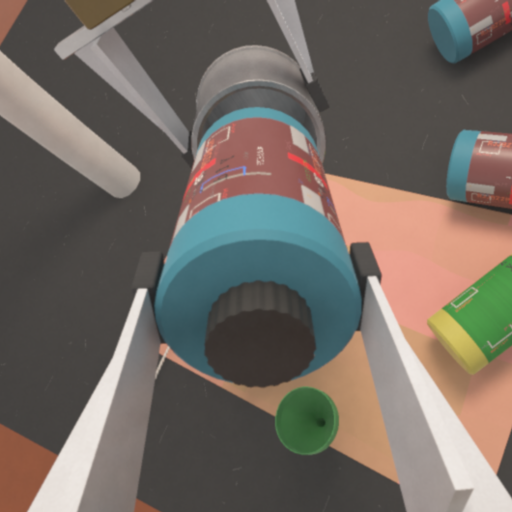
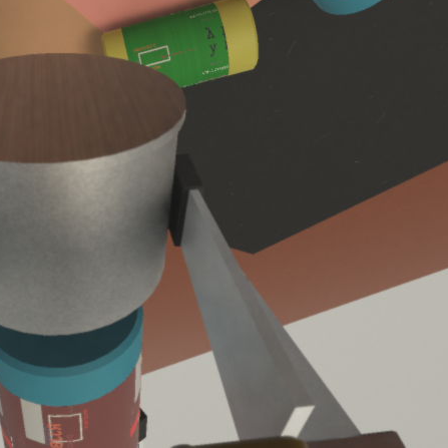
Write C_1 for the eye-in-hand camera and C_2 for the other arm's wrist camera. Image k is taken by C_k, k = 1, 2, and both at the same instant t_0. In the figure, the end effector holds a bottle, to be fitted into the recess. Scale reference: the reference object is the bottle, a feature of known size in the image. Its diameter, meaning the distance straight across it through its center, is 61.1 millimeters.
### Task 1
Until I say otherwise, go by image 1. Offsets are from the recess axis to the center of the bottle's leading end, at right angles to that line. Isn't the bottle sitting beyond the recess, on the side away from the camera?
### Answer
No
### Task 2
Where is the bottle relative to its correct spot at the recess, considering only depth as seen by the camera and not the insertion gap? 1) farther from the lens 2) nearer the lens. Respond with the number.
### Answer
2
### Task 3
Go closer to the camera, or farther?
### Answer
Farther.
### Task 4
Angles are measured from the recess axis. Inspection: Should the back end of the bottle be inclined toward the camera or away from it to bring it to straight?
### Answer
The back end should be inclined 4.1° away from the camera.
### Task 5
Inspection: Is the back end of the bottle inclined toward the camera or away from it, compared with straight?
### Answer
The back end is inclined 4.1° toward the camera.
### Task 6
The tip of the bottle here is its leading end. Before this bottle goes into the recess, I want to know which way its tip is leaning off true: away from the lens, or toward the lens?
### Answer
Away from the lens
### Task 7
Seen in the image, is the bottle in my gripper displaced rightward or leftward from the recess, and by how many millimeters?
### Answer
Leftward, 1.5 mm
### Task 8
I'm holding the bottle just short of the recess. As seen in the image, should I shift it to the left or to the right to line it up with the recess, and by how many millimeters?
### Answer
To the right, 1.5 mm
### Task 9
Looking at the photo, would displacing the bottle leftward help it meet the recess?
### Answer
No
